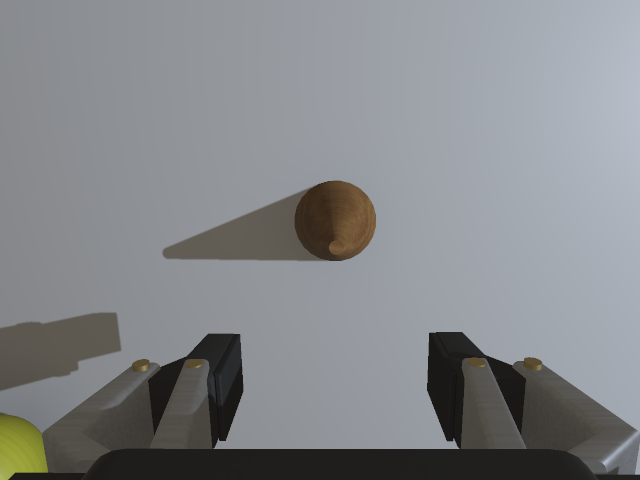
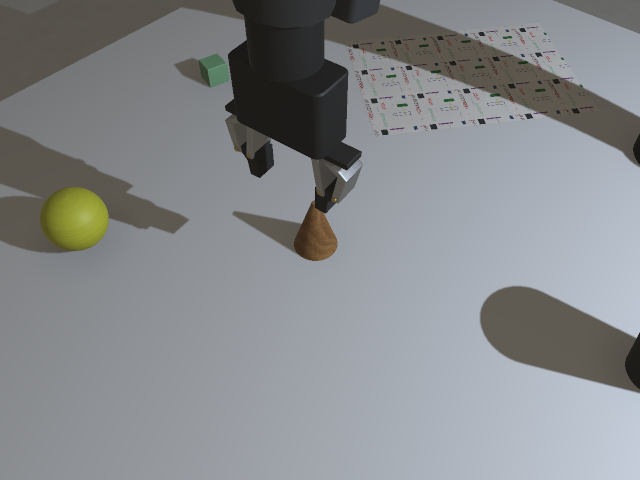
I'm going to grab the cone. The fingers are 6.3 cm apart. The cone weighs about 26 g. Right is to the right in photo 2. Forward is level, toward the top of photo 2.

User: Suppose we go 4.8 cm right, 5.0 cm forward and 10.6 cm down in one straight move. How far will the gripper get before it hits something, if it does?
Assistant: All the way
